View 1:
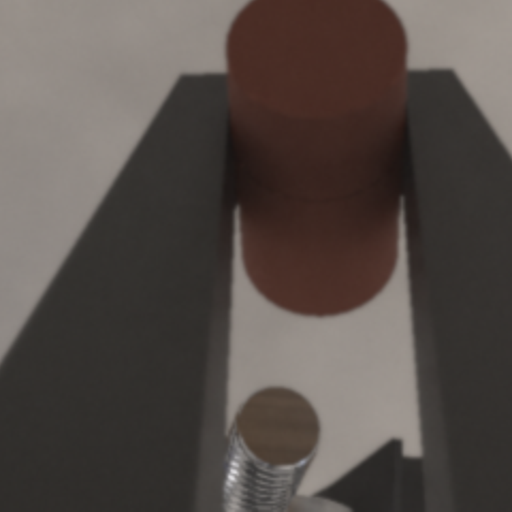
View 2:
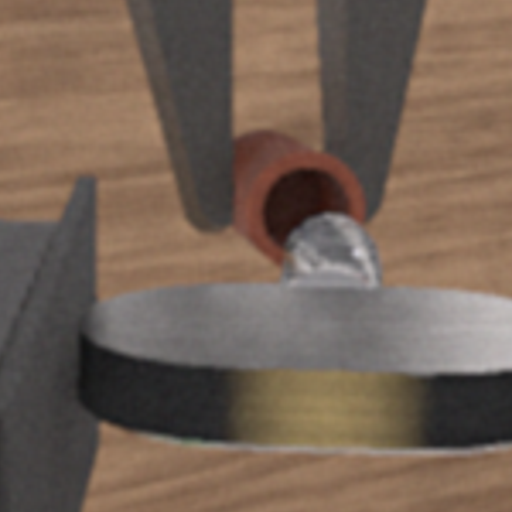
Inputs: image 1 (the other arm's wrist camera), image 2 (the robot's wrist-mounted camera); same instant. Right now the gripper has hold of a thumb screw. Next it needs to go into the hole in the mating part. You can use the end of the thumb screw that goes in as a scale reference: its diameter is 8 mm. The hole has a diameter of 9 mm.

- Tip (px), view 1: x=279, y=425
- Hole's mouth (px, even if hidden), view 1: x=320, y=249
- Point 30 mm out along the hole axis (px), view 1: x=323, y=438
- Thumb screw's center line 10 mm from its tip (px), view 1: x=257, y=473
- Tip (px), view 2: x=331, y=262
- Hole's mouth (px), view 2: x=307, y=212
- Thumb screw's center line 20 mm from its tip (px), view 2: x=330, y=321
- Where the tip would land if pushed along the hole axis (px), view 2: x=268, y=214
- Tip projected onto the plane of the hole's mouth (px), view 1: x=269, y=248

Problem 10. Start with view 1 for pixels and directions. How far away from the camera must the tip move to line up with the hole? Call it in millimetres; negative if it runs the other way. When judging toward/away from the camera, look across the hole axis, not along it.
-0.3

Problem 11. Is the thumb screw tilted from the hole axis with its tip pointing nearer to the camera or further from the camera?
Nearer

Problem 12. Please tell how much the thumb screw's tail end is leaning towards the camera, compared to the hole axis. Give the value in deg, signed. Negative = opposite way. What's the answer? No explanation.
-3

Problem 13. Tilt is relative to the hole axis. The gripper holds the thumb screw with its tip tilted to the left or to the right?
The tip is tilted to the right.

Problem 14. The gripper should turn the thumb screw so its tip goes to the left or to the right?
So the tip goes to the left.
